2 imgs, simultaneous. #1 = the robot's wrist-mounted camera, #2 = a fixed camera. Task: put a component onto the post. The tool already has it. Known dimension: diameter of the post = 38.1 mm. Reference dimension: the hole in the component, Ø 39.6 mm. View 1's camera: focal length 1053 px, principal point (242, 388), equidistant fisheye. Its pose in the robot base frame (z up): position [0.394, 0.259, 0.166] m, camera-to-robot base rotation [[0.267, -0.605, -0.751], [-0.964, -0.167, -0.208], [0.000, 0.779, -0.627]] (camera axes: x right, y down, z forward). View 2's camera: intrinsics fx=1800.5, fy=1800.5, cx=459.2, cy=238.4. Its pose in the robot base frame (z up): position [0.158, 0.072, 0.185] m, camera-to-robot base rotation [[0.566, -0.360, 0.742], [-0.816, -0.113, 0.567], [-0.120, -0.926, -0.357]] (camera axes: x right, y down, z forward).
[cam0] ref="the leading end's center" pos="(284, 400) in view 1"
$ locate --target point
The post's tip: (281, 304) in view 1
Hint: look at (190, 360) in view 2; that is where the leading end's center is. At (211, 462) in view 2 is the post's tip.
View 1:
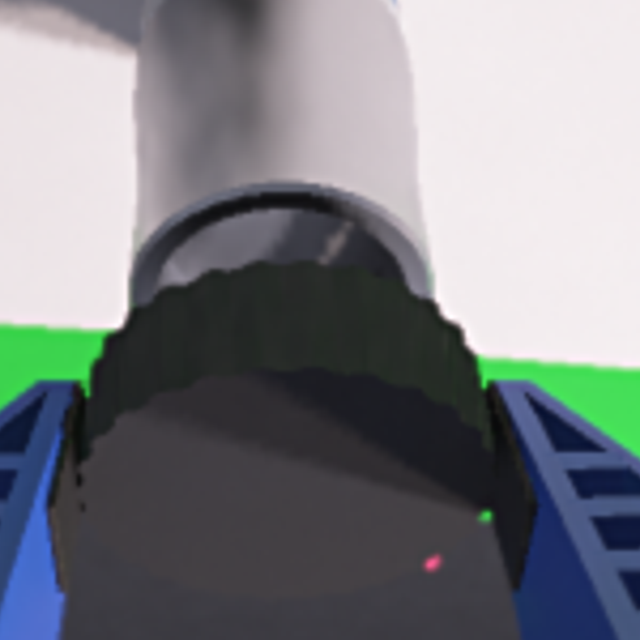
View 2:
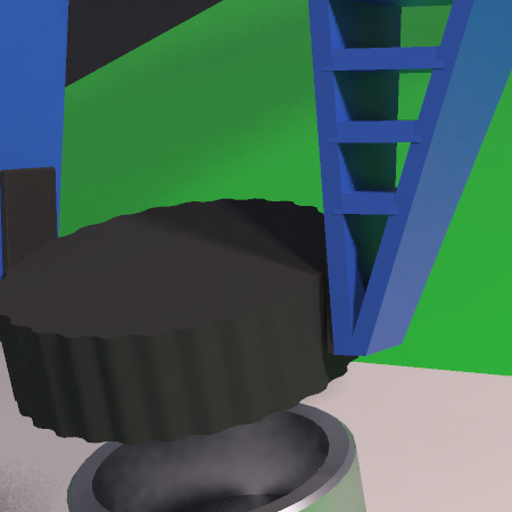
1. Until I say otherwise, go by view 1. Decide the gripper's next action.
It's lined up and straight, so slide it straight on.
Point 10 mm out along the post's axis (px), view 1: (284, 367)
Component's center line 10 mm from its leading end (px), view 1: (287, 473)
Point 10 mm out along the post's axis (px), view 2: (198, 394)
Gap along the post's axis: 15 mm
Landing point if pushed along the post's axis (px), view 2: (210, 462)
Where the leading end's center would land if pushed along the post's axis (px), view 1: (281, 305)
